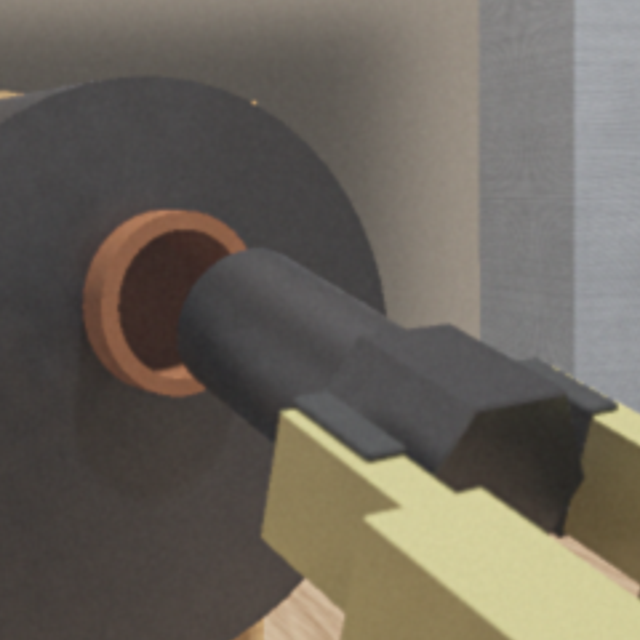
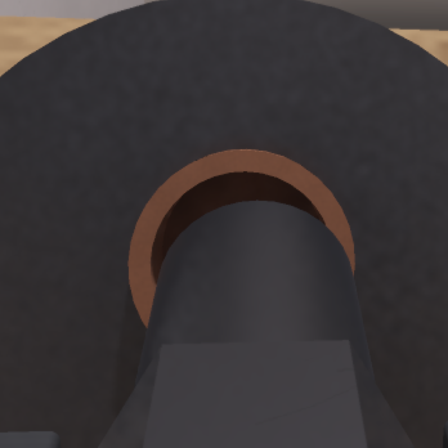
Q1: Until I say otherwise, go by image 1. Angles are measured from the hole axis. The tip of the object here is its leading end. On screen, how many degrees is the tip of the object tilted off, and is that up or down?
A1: 17°, up

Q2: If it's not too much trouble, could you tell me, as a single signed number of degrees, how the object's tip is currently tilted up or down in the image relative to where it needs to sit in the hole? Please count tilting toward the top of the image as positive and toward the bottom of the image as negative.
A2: +17°

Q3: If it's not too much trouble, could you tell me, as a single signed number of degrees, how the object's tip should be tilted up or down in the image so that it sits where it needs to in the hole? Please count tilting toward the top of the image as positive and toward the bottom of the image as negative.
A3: -17°

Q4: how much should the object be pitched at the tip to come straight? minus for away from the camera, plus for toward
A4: -3°

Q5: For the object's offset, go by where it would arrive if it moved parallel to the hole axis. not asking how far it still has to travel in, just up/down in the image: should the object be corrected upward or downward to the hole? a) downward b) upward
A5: b

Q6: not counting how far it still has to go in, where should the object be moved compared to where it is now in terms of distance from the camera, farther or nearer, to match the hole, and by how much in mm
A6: nearer, 2 mm
